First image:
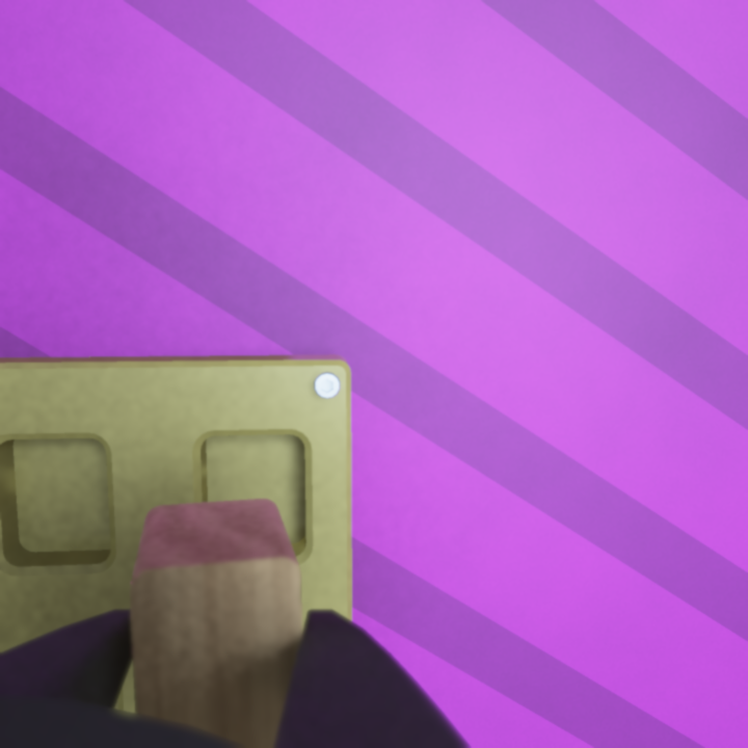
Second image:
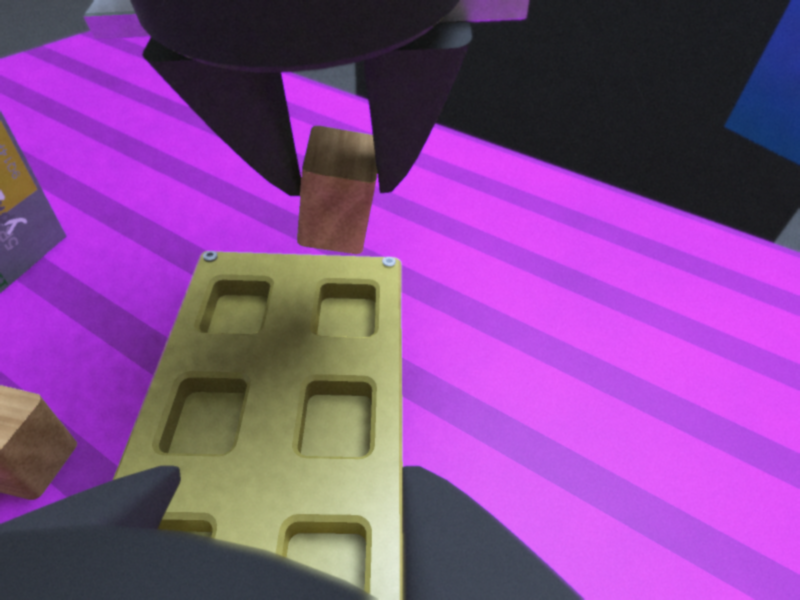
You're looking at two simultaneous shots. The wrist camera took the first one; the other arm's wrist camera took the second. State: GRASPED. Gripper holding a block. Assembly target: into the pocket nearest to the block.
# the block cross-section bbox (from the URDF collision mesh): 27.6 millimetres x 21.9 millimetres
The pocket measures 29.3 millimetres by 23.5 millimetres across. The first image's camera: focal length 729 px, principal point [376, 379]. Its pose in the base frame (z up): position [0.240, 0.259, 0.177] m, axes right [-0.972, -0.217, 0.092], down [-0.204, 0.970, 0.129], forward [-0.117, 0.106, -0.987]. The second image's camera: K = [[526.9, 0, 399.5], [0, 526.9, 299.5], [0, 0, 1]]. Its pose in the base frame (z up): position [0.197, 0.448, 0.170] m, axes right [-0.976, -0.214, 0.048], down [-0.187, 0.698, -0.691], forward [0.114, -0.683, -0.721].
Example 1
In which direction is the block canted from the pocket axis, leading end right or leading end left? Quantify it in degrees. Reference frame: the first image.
Left, 8.0°

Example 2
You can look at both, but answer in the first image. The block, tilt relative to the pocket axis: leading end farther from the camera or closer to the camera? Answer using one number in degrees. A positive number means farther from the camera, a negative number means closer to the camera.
2.5

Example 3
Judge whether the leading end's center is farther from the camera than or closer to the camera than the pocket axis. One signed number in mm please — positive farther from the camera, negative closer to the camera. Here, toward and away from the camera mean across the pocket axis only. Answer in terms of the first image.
2.2
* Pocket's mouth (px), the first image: [253, 499]
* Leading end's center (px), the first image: [215, 580]
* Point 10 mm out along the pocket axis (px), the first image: [250, 513]
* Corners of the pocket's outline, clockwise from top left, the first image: [198, 437], [304, 435], [306, 559], [202, 563]
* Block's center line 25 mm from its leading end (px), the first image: [219, 651]
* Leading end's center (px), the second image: [333, 224]
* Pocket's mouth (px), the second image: [346, 306]
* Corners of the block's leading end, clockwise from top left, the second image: [305, 196], [366, 205], [362, 255], [295, 246]
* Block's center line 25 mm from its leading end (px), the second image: [341, 161]
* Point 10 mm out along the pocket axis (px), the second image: [345, 288]
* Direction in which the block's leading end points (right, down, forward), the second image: [-0.19, 0.68, 0.71]
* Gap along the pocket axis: 42.4 mm
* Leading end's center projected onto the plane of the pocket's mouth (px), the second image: [337, 308]
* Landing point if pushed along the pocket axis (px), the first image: [238, 505]

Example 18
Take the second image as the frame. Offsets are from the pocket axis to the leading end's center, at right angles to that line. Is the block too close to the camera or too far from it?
Too close
